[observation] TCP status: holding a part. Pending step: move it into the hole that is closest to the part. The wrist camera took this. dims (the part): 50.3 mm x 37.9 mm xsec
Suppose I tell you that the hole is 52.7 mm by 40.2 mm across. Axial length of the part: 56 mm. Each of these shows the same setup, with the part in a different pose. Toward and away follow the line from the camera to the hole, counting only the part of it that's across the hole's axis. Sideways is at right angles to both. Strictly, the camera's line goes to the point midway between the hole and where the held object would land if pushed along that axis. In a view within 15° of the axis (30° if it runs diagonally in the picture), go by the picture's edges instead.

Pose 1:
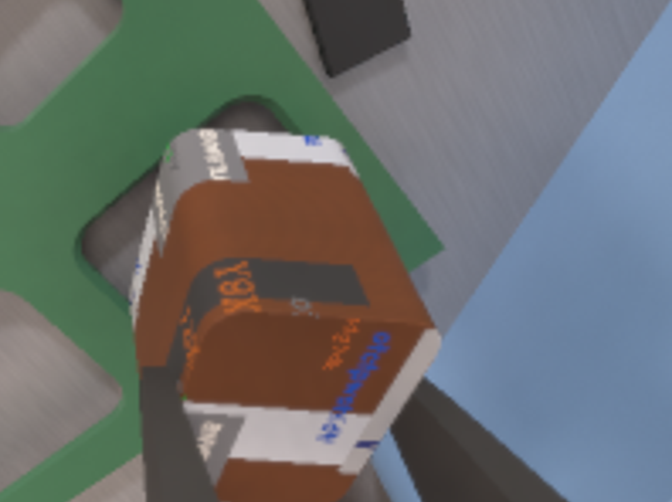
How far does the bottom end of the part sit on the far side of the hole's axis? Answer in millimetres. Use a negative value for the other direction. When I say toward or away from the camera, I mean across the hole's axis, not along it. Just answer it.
-2
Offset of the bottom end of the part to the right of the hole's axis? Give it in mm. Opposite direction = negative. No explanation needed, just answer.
+4
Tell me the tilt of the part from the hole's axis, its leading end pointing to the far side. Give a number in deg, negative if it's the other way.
-7.9
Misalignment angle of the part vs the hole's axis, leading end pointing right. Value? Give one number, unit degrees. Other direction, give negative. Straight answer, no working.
+5.7

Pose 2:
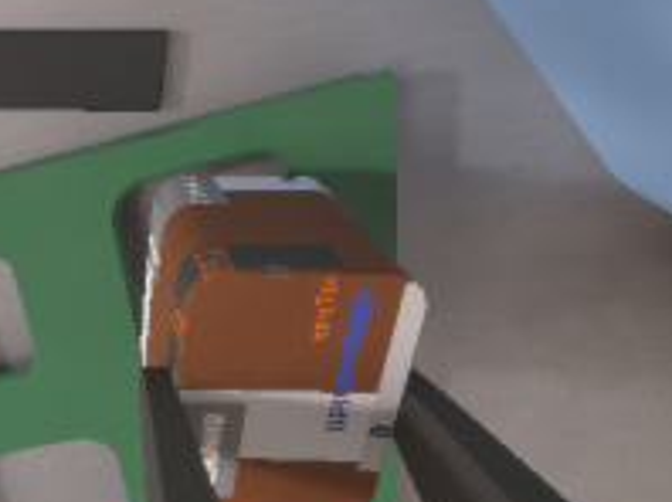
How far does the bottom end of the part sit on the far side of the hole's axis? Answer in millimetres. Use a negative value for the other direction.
-3
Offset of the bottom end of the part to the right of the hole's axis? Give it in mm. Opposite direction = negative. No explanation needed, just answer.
+2
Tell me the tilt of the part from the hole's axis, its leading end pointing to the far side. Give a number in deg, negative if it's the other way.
+3.8
